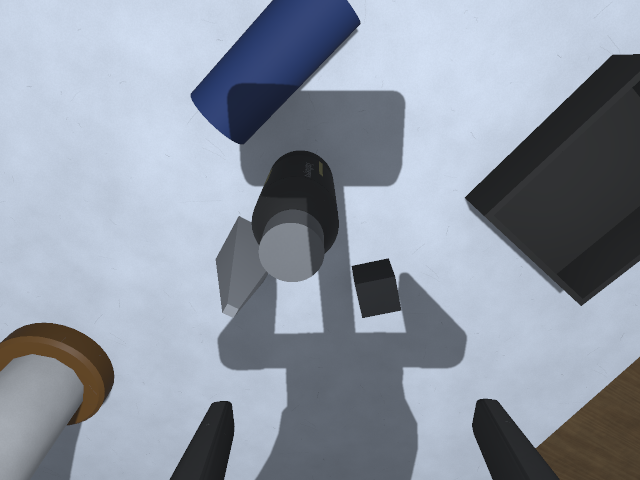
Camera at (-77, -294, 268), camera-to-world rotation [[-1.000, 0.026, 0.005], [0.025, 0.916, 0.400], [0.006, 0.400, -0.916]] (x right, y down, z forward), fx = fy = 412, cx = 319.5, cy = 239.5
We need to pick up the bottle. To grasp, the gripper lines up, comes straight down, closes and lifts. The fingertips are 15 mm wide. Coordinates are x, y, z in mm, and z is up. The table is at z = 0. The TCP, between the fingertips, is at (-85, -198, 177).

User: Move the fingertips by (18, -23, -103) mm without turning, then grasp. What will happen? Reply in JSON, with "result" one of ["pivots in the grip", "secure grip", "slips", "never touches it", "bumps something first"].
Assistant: {"result": "secure grip"}
